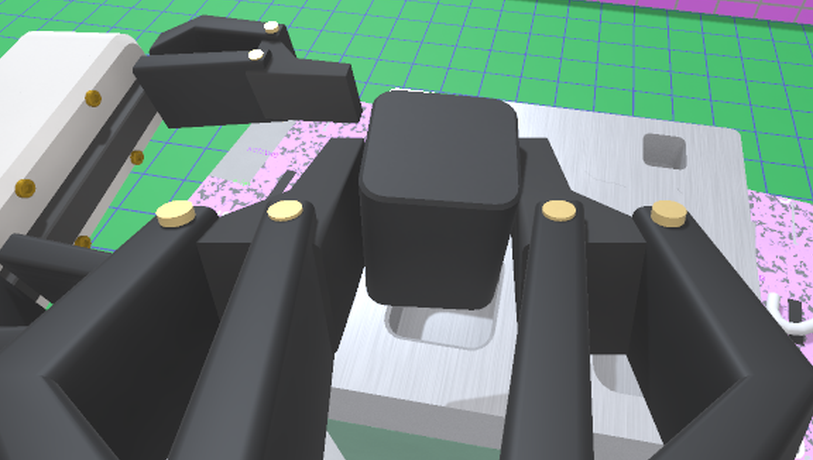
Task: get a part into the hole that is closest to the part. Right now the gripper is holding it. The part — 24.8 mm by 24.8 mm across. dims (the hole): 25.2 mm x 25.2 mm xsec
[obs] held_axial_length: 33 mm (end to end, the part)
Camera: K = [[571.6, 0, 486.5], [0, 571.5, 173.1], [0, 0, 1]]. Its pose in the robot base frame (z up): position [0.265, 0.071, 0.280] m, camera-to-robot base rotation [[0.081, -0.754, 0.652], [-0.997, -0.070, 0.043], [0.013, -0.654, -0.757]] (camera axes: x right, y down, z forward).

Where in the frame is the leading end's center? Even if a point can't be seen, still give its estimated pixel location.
(433, 253)
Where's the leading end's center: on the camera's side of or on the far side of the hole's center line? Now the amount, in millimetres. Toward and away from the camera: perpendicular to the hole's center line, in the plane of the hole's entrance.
5.0 mm to the camera's side
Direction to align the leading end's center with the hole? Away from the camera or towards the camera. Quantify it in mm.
5.0 mm away
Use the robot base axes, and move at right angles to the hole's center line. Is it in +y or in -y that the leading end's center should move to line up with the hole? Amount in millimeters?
0.3 mm -y
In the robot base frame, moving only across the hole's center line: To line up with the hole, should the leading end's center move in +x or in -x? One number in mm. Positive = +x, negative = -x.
+5.3
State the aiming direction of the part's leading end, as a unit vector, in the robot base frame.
[-0.01, 0.11, -0.99]
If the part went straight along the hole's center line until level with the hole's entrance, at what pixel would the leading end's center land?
(442, 312)
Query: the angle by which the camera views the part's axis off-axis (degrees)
33
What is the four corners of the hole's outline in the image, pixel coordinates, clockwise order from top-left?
(409, 241), (503, 255), (487, 349), (384, 332)
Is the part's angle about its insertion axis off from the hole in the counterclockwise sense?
Yes.
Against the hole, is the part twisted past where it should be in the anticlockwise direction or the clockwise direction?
anticlockwise
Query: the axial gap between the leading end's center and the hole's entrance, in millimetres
29.8
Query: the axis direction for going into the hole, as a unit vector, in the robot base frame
[0.08, -0.01, -1.00]
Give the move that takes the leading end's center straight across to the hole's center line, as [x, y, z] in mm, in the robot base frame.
[5.3, -0.3, 0.4]
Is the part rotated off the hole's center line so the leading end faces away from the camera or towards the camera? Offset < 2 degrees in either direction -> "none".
Towards
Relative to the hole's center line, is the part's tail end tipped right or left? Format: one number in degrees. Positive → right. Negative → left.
+8
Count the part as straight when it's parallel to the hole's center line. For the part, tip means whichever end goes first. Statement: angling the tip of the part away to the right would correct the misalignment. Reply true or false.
true
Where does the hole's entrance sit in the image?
(446, 292)
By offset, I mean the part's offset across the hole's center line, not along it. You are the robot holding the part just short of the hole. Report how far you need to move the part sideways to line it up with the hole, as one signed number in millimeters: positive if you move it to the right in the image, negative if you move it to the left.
+1.7 mm
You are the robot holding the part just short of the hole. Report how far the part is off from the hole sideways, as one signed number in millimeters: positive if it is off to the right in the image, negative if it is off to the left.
-1.7 mm
